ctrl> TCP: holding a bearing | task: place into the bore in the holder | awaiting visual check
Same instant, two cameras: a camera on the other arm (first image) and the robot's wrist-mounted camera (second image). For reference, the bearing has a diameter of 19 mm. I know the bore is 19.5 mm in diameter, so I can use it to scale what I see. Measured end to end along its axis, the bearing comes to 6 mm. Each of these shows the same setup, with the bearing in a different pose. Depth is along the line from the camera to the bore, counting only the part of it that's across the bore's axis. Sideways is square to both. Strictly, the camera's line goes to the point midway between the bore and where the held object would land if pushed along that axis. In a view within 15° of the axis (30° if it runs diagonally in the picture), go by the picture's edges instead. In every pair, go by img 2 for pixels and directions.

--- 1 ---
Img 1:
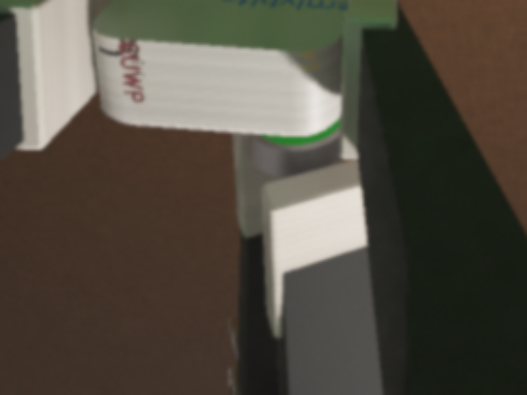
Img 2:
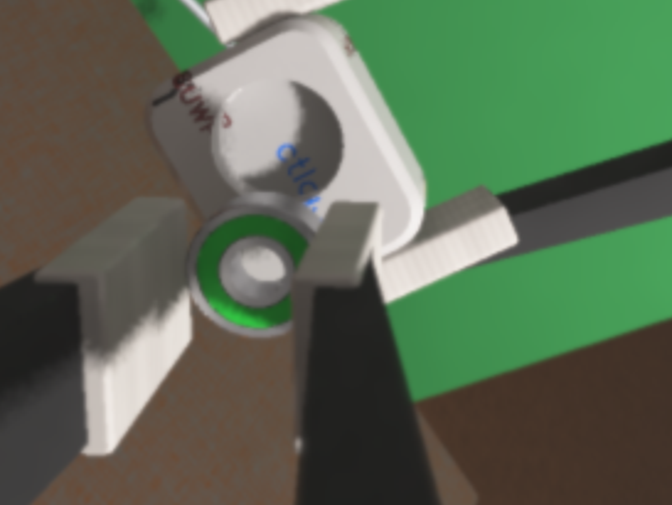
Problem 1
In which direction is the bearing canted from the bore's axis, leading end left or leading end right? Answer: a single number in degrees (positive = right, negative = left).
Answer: 0
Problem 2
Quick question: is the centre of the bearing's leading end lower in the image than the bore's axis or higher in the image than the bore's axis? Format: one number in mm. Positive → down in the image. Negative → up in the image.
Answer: 14
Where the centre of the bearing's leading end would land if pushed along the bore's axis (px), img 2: [281, 234]

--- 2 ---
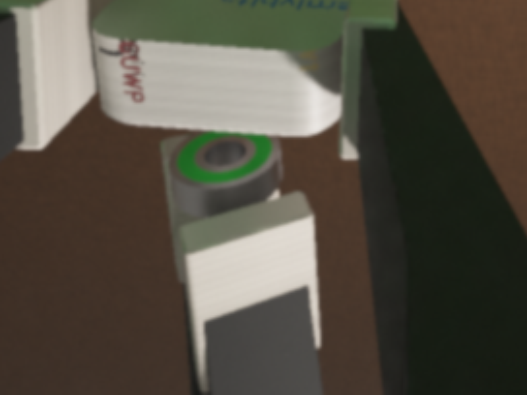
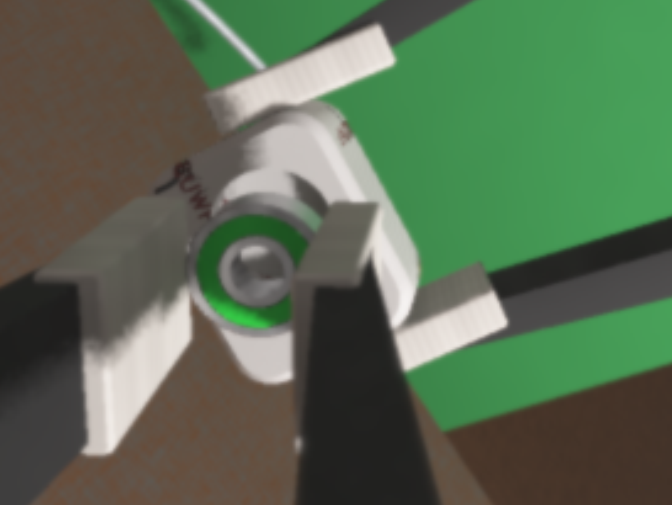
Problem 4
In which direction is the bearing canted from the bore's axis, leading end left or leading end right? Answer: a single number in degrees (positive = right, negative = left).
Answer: -3
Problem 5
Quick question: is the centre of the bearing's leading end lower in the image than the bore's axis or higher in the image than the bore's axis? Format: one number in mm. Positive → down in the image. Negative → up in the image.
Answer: 0
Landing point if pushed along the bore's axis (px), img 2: [288, 232]

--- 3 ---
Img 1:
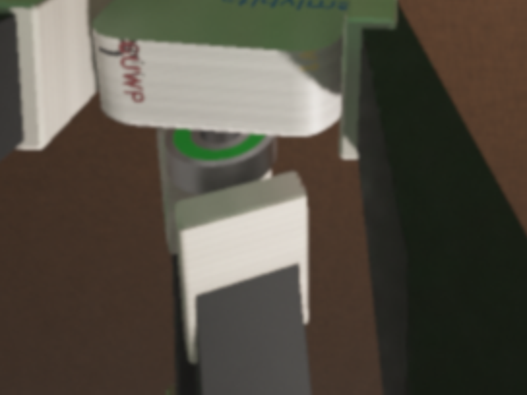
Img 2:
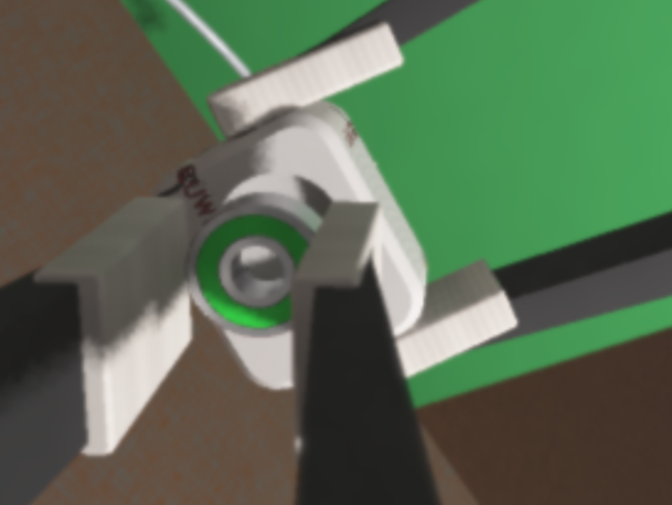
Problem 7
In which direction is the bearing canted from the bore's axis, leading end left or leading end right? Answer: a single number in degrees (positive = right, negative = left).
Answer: 0
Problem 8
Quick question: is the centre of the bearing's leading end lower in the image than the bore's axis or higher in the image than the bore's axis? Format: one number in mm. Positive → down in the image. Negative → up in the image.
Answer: 0
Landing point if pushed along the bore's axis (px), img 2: [280, 235]

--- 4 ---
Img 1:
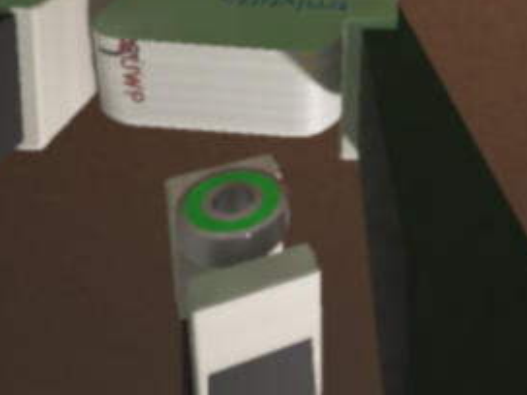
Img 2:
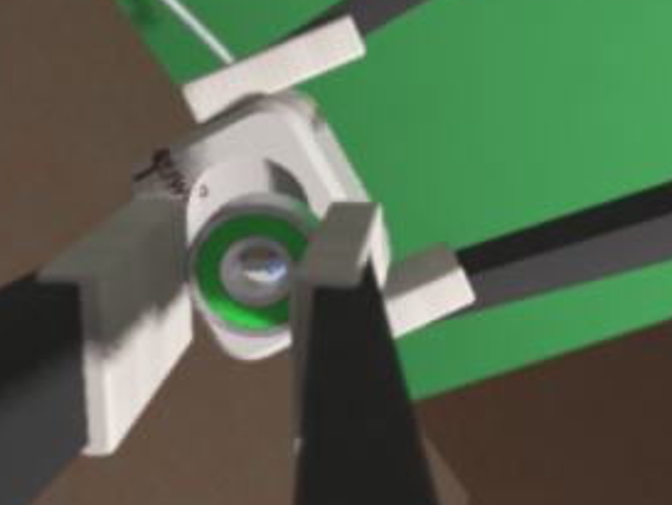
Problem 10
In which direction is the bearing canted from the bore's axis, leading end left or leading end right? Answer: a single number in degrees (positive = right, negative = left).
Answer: -3
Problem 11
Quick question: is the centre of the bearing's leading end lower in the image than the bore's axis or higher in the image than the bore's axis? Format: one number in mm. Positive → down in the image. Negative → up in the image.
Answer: 1
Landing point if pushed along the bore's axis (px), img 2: [291, 217]

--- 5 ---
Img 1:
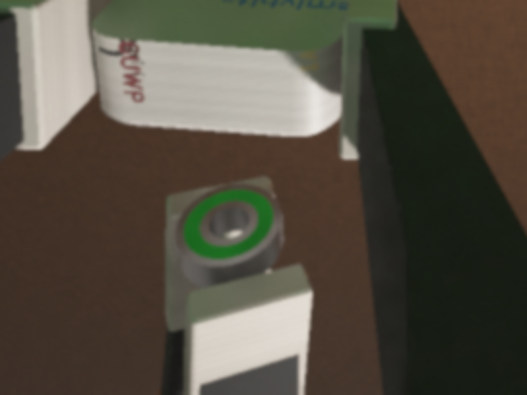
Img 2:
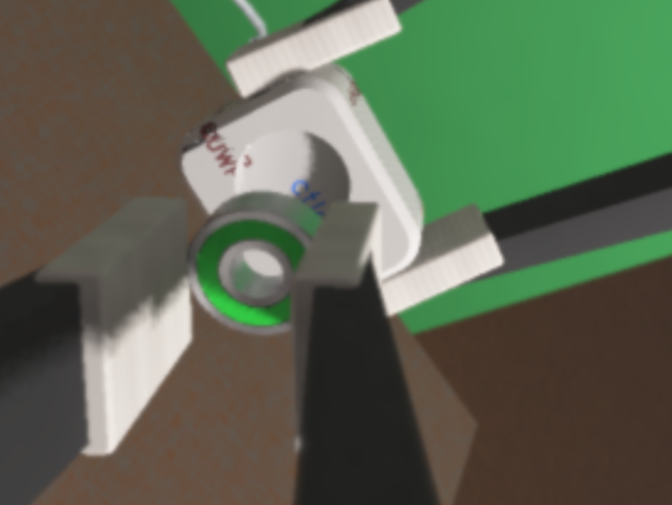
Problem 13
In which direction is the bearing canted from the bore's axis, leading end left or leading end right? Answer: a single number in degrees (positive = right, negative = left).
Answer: 2
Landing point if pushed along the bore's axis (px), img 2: [303, 186]
